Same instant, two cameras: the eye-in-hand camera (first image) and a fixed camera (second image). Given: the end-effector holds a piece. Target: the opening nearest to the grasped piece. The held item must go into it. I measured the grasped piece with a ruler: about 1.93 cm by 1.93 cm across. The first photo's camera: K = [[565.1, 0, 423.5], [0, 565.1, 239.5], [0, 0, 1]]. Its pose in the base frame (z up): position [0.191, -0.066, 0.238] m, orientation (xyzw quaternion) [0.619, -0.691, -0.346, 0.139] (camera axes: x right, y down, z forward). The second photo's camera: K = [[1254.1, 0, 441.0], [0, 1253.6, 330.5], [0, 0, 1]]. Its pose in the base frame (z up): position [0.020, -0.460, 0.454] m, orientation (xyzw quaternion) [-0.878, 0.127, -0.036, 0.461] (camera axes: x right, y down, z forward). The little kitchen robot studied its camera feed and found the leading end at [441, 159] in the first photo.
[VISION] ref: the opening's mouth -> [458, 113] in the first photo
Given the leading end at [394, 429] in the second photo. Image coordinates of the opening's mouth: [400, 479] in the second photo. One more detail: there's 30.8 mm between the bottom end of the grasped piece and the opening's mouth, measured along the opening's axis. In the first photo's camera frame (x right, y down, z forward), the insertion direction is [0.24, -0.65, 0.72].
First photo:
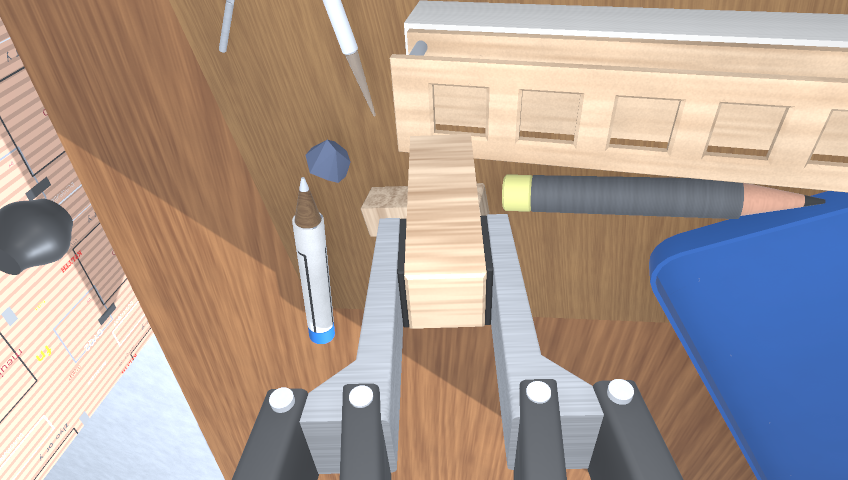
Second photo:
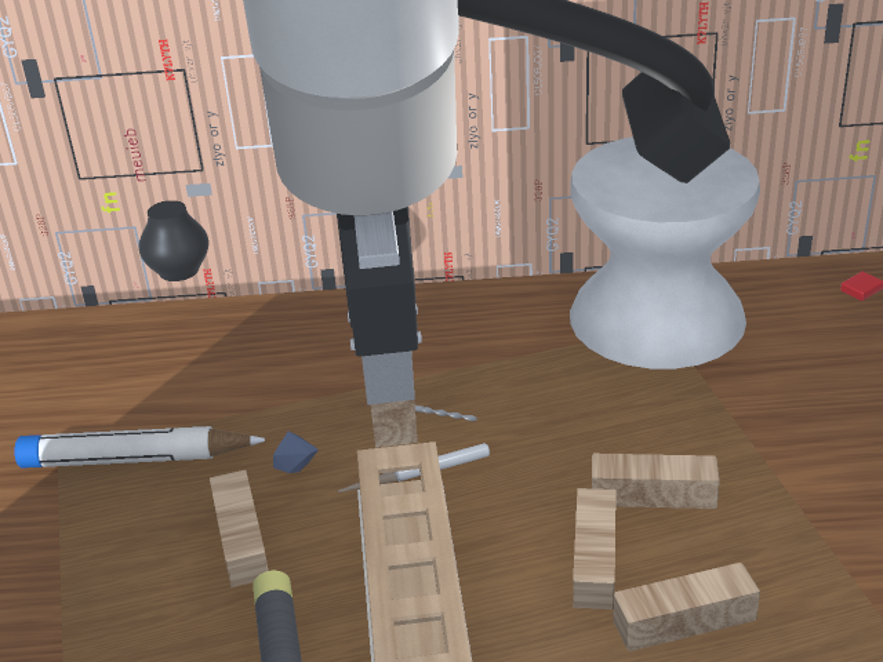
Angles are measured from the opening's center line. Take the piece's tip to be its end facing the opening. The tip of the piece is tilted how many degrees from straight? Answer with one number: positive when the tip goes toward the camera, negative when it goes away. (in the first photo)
-4°
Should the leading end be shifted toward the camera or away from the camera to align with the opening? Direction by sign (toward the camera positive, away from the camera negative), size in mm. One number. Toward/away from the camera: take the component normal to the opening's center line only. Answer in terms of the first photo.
0
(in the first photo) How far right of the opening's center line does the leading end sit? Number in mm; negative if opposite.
0
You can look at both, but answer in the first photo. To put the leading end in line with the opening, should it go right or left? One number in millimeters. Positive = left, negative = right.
0
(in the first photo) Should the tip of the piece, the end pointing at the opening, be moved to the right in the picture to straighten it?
Yes
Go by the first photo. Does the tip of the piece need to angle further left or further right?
Further right
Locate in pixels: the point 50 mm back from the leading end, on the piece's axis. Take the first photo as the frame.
[444, 263]
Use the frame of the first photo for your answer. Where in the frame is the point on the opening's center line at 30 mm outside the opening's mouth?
[441, 157]
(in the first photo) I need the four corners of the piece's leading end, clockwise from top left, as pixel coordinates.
[412, 136], [468, 134], [468, 180], [416, 182]
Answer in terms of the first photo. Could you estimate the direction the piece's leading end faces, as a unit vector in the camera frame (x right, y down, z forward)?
[0.00, -0.66, 0.75]
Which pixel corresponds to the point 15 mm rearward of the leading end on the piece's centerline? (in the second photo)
[392, 409]
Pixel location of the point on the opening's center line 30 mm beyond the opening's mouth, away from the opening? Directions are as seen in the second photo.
[395, 430]
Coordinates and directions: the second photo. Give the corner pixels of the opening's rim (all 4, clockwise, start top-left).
[377, 467], [418, 463], [422, 490], [380, 495]
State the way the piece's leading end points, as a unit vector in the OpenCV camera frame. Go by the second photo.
[0.03, 0.66, 0.75]
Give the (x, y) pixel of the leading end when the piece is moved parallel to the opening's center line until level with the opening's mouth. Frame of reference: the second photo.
[399, 479]
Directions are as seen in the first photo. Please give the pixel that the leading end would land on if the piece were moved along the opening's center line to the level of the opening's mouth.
[459, 113]
